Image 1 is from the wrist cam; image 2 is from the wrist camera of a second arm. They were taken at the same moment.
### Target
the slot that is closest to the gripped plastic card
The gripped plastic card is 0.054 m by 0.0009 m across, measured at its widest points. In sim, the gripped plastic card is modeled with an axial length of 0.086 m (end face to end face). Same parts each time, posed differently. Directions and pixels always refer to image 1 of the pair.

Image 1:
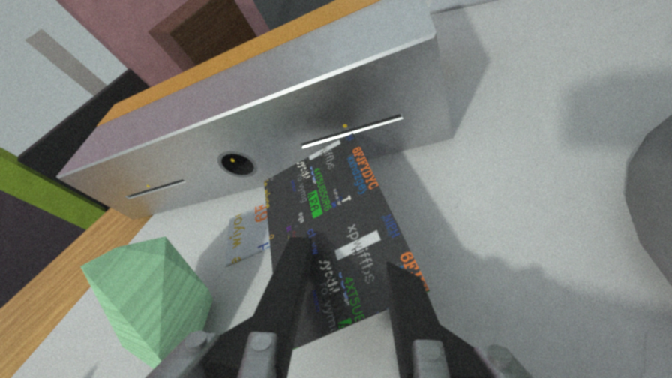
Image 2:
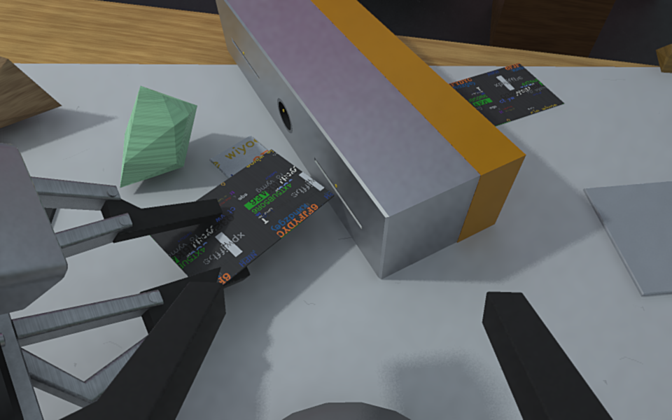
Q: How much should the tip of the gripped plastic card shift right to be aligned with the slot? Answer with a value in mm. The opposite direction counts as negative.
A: 20
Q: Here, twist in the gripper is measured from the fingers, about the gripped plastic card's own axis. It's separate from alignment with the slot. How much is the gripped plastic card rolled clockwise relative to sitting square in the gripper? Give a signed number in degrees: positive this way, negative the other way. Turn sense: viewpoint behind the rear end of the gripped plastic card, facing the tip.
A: -25
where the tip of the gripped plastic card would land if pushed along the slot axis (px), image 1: x=309, y=143

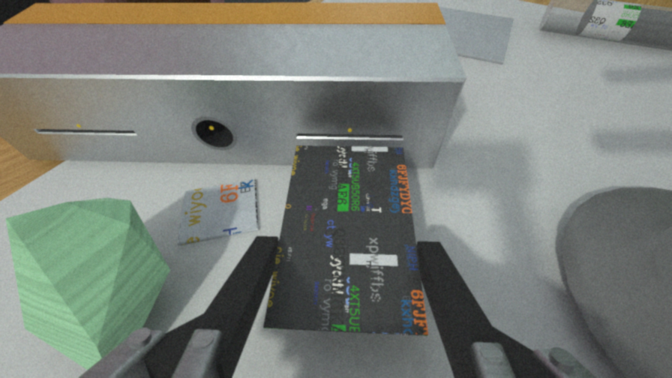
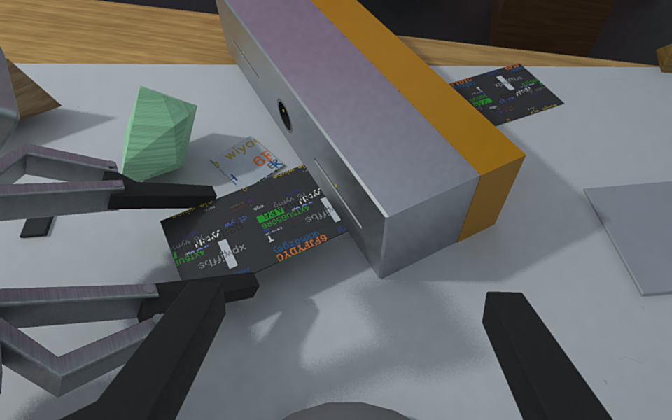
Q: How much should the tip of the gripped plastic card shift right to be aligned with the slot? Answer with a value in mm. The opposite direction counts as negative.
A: 0
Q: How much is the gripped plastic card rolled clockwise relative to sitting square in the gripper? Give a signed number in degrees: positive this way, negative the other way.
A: 0
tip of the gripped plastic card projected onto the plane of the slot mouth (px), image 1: x=349, y=136
